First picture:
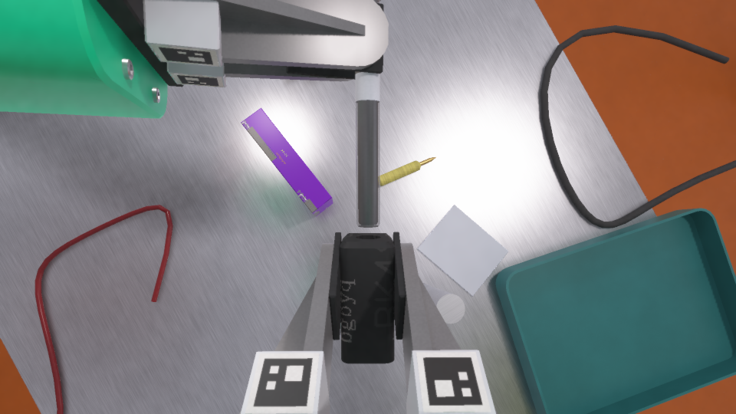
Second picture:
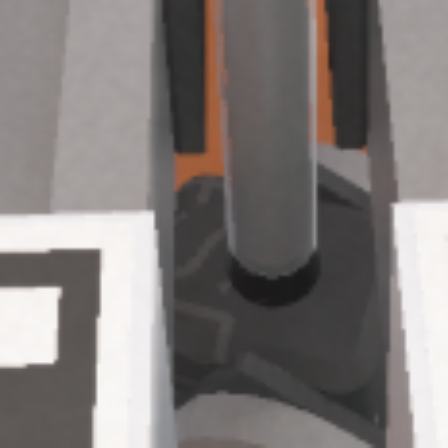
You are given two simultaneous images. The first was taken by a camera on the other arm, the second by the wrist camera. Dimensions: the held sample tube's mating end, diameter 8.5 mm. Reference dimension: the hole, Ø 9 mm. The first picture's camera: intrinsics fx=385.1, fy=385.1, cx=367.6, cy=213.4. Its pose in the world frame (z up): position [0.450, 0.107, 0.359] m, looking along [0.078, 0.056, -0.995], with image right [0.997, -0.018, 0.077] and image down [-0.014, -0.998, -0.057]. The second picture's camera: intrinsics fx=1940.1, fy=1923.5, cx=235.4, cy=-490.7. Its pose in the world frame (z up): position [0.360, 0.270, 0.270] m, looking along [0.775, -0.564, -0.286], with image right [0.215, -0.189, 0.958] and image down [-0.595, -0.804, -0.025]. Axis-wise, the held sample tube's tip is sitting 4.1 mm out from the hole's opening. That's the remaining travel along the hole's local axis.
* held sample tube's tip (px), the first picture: [368, 226]
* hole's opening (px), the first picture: [368, 237]
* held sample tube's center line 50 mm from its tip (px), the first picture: [367, 84]
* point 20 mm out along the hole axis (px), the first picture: [368, 182]
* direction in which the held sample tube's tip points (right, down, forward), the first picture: [0.00, 0.99, 0.11]
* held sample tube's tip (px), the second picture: [272, 240]
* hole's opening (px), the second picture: [273, 263]
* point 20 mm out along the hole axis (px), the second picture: [268, 139]
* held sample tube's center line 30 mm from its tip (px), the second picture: [266, 40]
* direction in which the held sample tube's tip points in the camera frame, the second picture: [0.03, 0.80, 0.60]
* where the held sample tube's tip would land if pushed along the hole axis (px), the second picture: [273, 264]
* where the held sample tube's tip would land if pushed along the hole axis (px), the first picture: [368, 237]

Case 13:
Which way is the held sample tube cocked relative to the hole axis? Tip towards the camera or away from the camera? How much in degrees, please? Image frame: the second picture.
0.0 degrees
